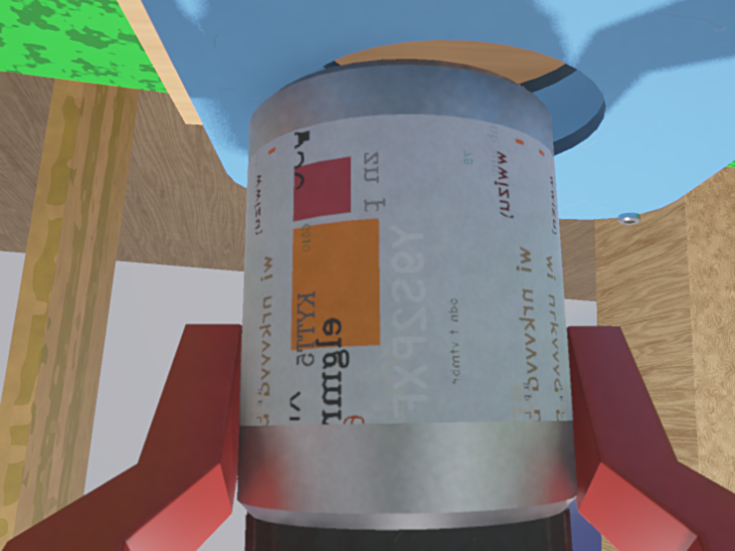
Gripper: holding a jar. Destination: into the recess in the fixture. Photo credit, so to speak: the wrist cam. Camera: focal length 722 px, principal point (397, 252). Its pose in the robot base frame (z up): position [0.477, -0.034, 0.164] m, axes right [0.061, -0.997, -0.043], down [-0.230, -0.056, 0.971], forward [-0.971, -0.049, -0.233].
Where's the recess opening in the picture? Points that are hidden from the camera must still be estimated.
(447, 119)
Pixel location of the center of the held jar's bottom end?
(400, 125)
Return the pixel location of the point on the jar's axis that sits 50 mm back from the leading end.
(405, 427)
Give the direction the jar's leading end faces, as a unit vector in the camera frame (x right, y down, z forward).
[-0.02, -0.97, 0.23]
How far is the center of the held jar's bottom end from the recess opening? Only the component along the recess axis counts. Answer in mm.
1.5 mm
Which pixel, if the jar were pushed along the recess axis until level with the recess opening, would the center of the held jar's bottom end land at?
(400, 117)
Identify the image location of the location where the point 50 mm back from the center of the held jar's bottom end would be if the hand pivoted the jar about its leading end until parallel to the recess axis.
(386, 427)
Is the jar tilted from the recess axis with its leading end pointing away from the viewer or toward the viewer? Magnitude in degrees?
Toward, 0.3 degrees
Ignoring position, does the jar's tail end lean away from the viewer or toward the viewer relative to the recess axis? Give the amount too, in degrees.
Away, 0.3 degrees
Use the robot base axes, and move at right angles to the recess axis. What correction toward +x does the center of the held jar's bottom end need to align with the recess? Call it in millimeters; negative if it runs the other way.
0.3
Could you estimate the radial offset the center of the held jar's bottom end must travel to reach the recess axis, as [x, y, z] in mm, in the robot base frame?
[0.3, -8.0, 0.0]
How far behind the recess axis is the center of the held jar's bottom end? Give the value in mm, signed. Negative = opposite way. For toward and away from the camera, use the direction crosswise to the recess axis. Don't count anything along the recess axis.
-0.4
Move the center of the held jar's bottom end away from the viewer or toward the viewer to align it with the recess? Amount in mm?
Away, 0.4 mm
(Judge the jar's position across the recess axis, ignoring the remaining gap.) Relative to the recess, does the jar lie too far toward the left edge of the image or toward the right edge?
It lies too far toward the left edge.
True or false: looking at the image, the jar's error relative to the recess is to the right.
False
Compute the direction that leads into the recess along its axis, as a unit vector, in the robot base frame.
[0.00, 0.00, -1.00]
